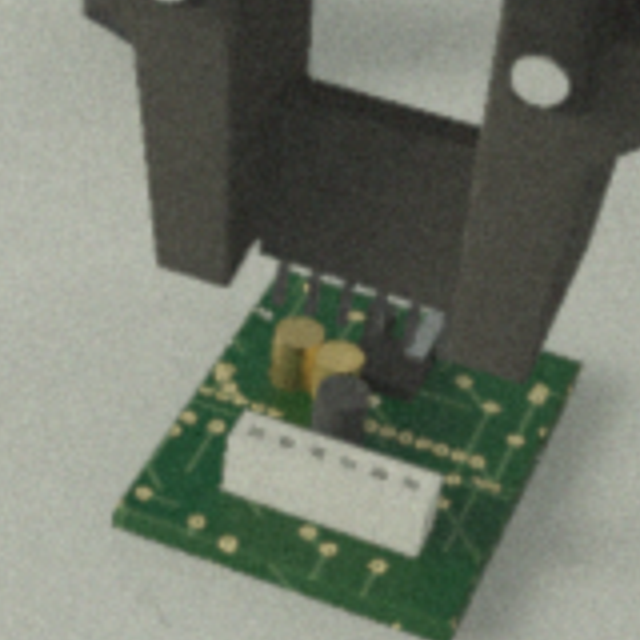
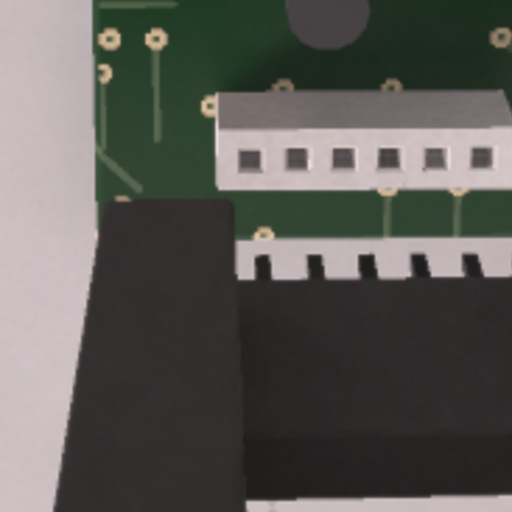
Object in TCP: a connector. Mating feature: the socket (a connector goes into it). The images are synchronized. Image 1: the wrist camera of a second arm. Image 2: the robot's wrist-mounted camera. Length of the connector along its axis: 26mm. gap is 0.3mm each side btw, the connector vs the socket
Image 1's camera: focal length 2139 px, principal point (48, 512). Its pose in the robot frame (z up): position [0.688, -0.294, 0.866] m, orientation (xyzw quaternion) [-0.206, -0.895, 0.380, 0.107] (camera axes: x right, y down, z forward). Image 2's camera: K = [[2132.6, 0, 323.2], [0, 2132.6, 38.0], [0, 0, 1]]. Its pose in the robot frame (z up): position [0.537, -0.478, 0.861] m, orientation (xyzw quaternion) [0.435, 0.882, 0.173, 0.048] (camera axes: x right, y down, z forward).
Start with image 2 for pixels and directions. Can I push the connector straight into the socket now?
Yes. It's lined up and straight, so push it straight in.
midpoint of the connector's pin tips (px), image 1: (358, 328)
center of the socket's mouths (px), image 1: (334, 456)
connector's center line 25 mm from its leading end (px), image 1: (395, 119)
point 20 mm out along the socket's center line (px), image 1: (360, 308)
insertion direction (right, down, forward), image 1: [-0.04, 0.72, 0.69]
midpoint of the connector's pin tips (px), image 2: (391, 260)
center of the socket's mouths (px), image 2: (367, 159)
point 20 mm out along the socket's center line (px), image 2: (393, 280)
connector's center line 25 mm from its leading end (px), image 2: (435, 459)
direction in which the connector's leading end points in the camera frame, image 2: [-0.07, -0.35, 0.93]
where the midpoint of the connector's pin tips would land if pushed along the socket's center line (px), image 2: (369, 157)
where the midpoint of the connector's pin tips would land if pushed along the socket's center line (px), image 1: (336, 456)
